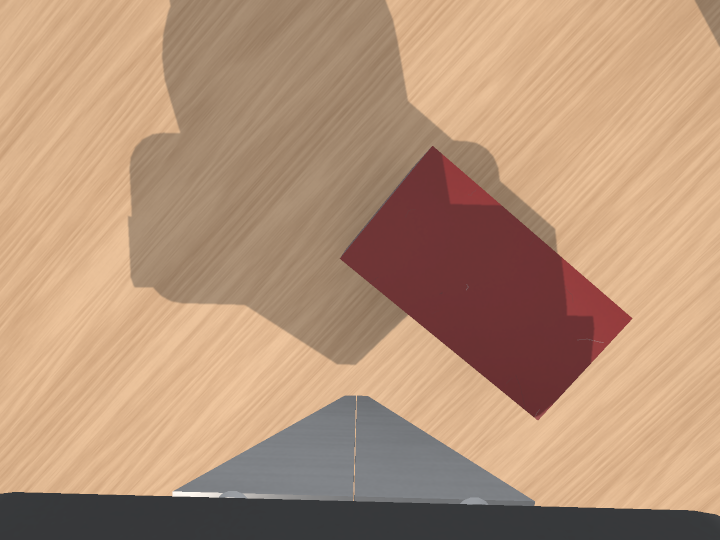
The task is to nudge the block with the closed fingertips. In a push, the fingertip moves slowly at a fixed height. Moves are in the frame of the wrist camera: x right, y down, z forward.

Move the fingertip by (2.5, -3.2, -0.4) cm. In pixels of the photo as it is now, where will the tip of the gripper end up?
(453, 304)

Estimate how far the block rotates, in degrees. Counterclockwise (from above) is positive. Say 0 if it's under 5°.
0
